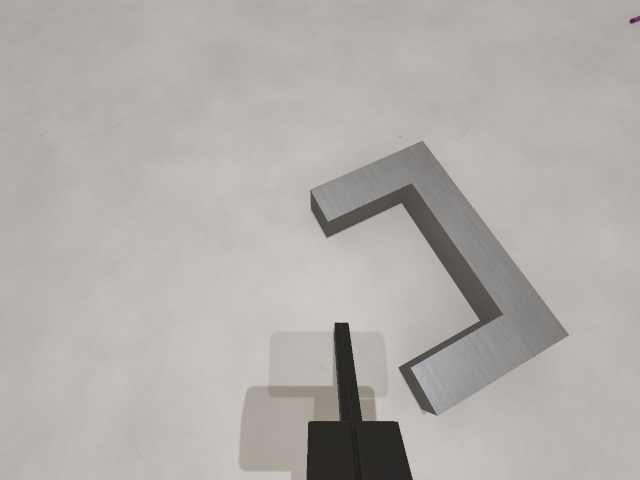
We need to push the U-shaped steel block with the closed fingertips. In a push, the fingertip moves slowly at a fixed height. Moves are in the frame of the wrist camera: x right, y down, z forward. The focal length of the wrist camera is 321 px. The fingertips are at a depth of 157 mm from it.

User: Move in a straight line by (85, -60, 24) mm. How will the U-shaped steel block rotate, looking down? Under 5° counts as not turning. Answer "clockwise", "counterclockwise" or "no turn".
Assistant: no turn

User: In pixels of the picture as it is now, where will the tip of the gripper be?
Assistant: (489, 211)

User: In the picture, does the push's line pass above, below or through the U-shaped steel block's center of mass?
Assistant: Through it

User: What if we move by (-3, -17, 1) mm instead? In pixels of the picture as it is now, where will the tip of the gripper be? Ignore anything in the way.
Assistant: (333, 295)
